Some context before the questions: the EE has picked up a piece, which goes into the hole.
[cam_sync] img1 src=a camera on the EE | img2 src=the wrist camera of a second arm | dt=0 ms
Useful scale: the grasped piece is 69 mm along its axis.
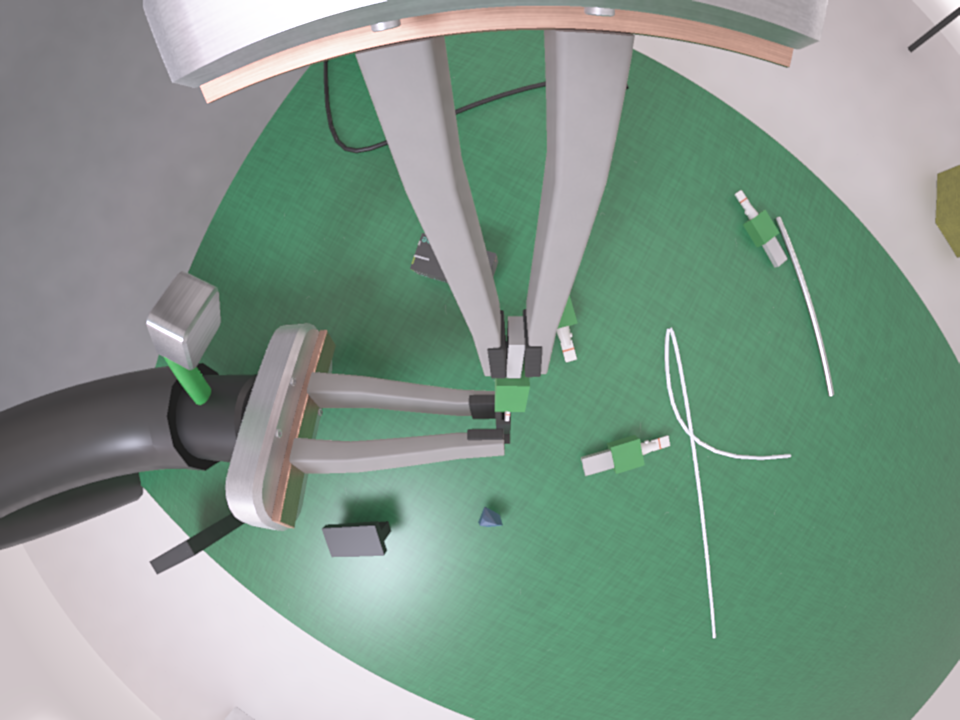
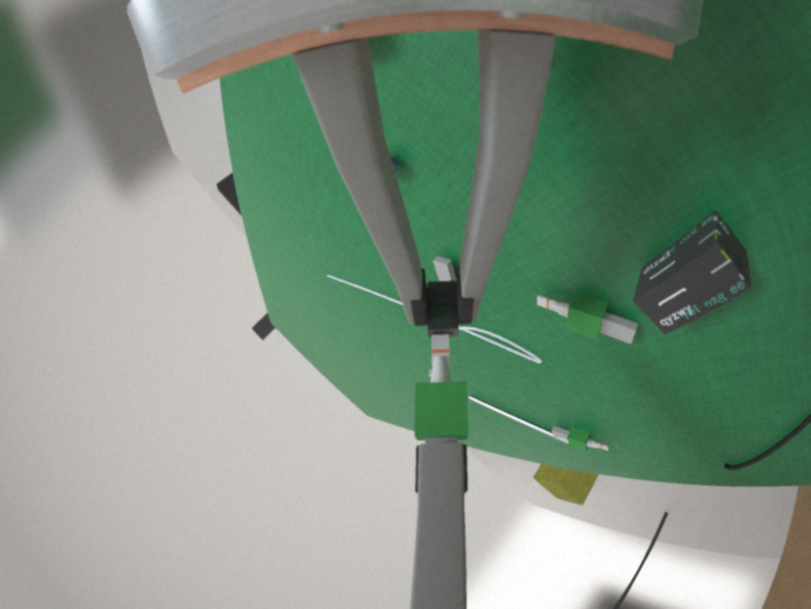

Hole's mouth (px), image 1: (503, 412)
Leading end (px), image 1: (506, 414)
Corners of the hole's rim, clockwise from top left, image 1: (501, 405), (505, 404), (505, 419), (501, 419)
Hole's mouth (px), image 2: (443, 333)
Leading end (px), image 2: (440, 335)
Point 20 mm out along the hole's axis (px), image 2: (444, 374)
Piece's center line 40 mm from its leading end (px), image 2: (441, 423)
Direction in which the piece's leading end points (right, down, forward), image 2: [0.02, -0.86, 0.51]
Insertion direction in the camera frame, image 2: [0.03, -0.84, 0.55]
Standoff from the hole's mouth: 0.0002 m
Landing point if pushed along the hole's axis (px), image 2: (440, 335)
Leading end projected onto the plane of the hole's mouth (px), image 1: (506, 414)
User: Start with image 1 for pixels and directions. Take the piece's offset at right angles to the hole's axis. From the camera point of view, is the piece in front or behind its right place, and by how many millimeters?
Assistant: In front, 1.5 mm
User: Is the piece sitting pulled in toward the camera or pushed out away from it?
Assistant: Pulled in toward the camera, 1.5 mm.
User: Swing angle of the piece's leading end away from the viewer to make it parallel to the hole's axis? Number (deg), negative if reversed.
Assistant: 0
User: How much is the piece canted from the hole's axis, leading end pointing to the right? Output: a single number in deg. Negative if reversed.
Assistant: -3
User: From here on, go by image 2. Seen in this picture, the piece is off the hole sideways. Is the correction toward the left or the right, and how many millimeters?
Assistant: Toward the right, 1.5 mm
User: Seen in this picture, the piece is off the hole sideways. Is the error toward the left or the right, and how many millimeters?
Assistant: Toward the left, 1.5 mm
